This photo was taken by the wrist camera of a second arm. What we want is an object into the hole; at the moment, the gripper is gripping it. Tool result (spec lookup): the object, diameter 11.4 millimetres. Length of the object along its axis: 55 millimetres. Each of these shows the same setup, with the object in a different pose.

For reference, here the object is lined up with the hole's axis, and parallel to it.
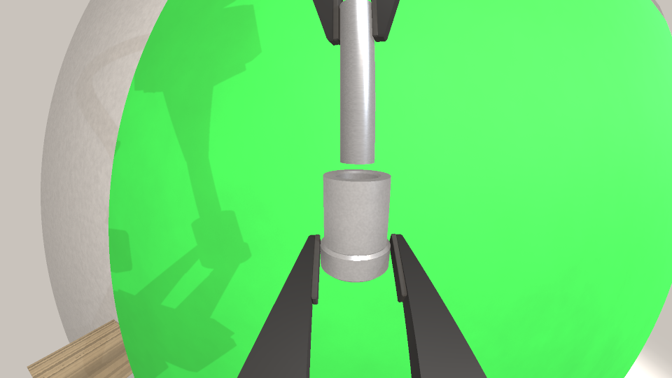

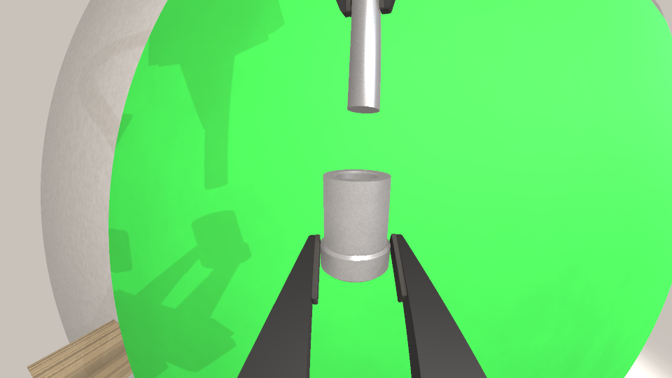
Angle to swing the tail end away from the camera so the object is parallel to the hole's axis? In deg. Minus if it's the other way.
-8
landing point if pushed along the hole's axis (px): (362, 171)
